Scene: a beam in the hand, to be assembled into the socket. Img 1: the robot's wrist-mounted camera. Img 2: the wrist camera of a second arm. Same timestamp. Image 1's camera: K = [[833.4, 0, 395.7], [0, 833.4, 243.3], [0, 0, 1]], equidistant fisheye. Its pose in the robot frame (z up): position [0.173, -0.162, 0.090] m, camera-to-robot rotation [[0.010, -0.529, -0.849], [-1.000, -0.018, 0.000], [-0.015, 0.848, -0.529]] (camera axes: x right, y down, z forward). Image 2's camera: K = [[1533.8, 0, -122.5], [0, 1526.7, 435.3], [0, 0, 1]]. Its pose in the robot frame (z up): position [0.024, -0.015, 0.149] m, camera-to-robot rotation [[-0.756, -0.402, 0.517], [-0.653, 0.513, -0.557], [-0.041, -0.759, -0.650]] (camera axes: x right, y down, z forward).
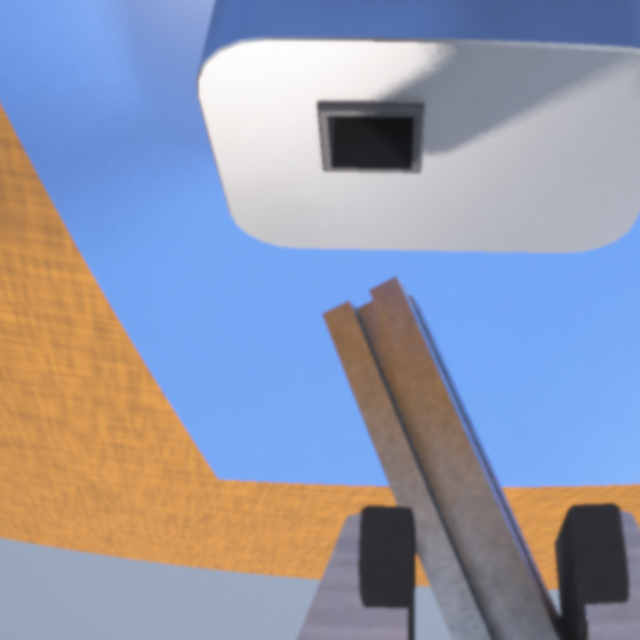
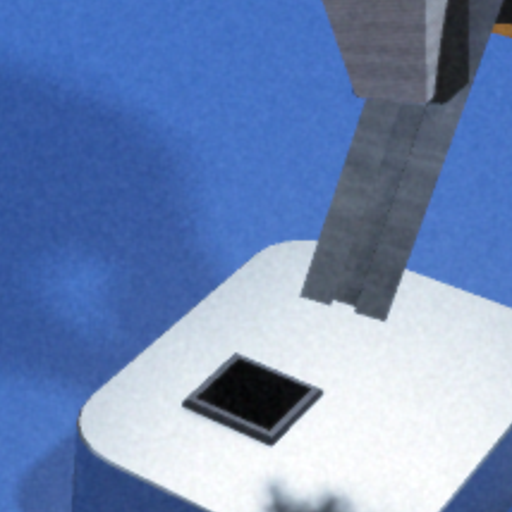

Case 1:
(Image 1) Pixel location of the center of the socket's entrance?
(371, 143)
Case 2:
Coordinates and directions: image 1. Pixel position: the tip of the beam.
(372, 309)
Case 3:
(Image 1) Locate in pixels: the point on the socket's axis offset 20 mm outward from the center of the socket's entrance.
(365, 282)
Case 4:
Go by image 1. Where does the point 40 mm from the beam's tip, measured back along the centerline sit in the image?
(502, 615)
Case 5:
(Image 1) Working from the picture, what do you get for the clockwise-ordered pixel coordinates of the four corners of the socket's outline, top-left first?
(326, 115), (414, 116), (412, 169), (331, 168)
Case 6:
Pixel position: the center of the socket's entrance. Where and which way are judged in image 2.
(253, 393)
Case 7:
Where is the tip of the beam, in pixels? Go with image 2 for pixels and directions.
(345, 299)
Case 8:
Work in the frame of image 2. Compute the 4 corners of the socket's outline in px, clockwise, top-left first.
(195, 397), (238, 357), (311, 388), (269, 431)
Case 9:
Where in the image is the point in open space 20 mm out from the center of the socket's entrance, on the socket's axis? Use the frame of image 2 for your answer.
(273, 264)
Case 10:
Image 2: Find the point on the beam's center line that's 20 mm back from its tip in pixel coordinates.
(403, 134)
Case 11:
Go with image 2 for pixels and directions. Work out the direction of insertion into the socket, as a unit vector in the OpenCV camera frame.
[0.04, 0.76, 0.65]
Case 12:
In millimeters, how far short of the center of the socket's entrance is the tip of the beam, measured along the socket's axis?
18.5 mm
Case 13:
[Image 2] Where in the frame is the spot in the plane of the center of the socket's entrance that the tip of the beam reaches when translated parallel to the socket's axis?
(321, 419)
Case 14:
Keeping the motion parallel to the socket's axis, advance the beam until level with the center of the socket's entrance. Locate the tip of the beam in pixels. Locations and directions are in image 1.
(376, 186)
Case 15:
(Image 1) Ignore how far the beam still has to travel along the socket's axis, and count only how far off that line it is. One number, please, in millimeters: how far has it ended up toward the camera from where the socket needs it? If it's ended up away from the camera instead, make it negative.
-9.3 mm
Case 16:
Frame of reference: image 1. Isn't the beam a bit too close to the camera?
No
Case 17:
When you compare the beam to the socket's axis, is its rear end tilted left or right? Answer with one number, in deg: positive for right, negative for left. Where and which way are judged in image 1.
22
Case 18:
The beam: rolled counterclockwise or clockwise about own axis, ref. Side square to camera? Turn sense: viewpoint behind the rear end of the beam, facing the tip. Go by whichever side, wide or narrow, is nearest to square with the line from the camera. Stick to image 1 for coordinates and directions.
counterclockwise
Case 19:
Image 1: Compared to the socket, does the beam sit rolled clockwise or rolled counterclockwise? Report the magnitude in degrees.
counterclockwise, 19°
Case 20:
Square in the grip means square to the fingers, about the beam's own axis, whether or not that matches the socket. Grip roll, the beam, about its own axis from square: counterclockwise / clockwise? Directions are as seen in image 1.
counterclockwise
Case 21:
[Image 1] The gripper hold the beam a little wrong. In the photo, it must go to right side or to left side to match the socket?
Left side
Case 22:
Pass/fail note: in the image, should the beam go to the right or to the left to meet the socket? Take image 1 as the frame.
To the left
